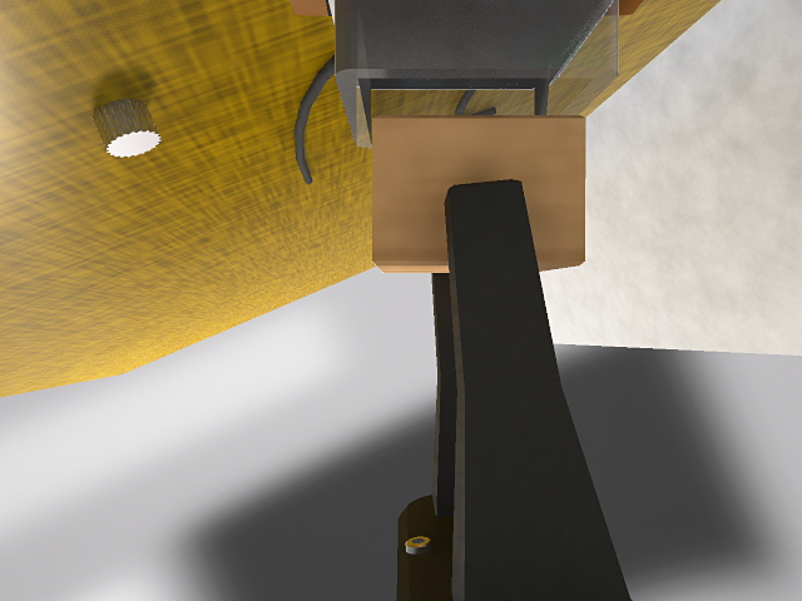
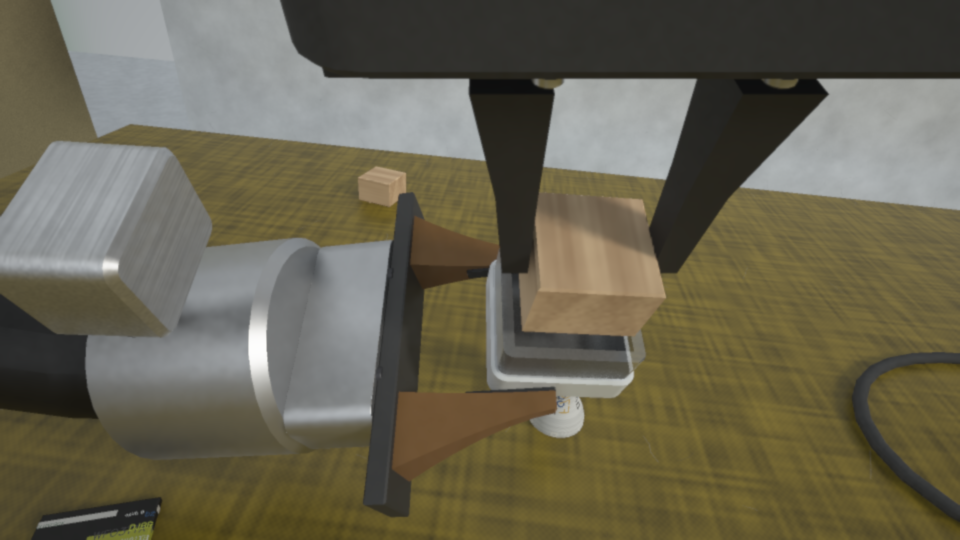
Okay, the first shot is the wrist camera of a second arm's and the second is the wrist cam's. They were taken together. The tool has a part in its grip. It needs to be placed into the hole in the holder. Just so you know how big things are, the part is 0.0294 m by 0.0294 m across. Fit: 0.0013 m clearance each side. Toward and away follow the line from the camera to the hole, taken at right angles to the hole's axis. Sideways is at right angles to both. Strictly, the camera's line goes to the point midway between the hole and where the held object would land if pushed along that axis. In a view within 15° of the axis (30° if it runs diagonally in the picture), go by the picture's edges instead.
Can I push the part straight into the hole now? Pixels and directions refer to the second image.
Yes. It's lined up and straight, so slide it straight in.
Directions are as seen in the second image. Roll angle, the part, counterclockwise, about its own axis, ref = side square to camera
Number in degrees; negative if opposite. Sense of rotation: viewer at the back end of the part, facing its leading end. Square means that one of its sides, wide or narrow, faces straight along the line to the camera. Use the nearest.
28
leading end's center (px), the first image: [466, 143]
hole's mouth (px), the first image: [462, 116]
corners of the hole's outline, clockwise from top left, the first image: [357, 78], [593, 78], [534, 143], [371, 143]
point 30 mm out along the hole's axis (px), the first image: [461, 298]
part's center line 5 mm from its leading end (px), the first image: [466, 173]
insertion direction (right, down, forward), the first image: [0.00, -1.00, -0.02]
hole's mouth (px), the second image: [568, 296]
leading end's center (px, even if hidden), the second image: [572, 286]
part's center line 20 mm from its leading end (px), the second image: [593, 242]
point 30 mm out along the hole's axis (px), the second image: [601, 230]
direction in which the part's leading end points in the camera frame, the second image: [-0.10, 0.55, 0.83]
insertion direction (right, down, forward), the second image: [-0.10, 0.55, 0.83]
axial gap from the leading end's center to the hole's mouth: 4.4 mm
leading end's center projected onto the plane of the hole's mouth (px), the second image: [568, 294]
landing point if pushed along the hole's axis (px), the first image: [466, 116]
